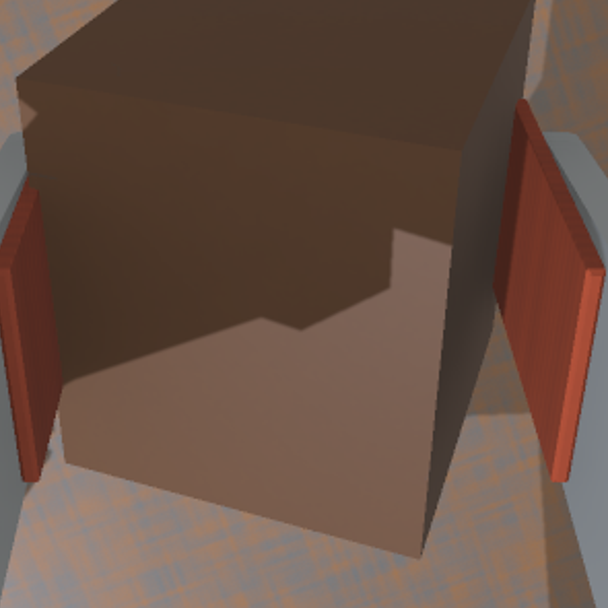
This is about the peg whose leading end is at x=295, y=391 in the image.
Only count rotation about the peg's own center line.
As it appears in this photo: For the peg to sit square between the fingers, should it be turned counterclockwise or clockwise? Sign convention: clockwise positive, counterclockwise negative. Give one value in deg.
-19.8

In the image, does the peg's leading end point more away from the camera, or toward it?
away

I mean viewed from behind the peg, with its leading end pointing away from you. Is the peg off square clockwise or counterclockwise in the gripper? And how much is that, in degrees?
19.8° clockwise

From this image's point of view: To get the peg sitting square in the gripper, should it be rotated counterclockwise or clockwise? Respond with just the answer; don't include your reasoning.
counterclockwise
